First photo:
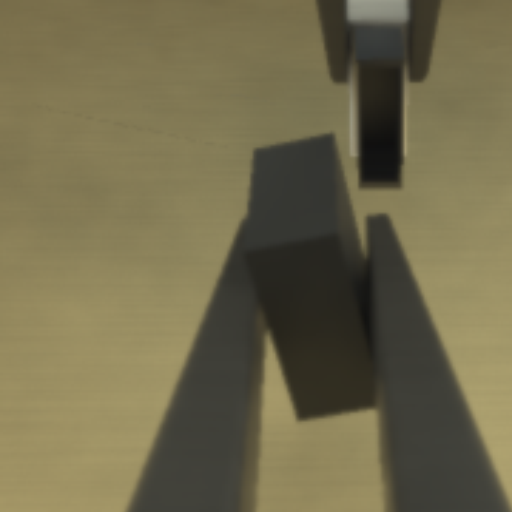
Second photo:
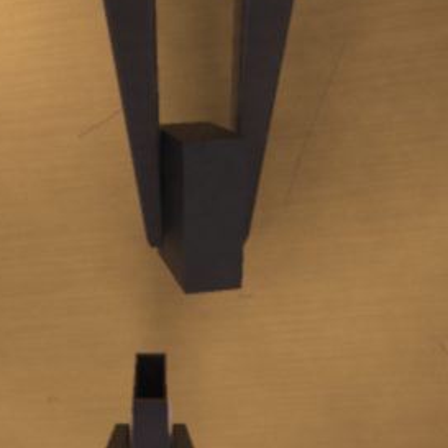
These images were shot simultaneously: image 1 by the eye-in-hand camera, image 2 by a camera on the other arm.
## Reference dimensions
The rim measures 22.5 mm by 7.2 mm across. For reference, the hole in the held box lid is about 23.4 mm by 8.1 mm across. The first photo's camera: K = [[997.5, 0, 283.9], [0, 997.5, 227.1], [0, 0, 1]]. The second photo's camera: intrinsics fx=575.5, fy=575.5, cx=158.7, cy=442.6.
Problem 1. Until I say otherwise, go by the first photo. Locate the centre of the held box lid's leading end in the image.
(315, 221)
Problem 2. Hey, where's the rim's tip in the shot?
(380, 126)
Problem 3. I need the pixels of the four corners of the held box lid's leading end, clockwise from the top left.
(253, 148), (334, 131), (372, 289), (299, 303)
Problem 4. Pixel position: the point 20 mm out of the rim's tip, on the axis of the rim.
(383, 189)
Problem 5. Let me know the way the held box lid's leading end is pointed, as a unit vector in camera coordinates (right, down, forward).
[0.02, -0.53, 0.85]
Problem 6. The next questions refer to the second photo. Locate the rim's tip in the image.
(150, 375)
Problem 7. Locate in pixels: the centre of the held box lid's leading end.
(196, 270)
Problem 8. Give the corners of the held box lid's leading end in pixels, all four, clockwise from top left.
(157, 254), (205, 249), (241, 289), (184, 295)
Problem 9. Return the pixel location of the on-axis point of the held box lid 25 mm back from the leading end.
(196, 132)
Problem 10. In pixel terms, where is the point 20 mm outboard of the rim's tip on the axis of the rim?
(149, 287)
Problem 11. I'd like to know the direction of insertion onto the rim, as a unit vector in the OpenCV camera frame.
[0.00, 0.82, 0.57]
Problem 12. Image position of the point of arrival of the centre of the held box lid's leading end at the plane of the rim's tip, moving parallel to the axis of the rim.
(192, 368)
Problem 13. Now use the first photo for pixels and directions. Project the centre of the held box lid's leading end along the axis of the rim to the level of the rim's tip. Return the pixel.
(320, 148)
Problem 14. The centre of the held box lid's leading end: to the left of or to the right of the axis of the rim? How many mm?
Left, 9 mm
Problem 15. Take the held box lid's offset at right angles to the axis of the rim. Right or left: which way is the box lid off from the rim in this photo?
It's off to the left.
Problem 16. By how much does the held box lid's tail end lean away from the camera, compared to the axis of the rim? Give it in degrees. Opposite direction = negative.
0
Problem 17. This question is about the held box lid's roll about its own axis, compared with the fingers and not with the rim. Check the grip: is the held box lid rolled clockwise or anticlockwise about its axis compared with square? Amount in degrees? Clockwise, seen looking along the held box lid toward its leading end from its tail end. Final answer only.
Anticlockwise, 11°
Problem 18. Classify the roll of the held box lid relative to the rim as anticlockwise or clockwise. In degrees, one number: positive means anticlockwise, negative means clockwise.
+11
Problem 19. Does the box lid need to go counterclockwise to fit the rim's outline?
No
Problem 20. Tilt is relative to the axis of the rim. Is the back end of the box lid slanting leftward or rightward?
It slants rightward.
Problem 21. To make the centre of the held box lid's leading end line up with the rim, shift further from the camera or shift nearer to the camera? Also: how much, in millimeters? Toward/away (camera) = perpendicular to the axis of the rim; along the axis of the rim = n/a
Nearer, 4 mm
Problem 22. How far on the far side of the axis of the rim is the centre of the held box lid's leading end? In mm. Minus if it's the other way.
+4
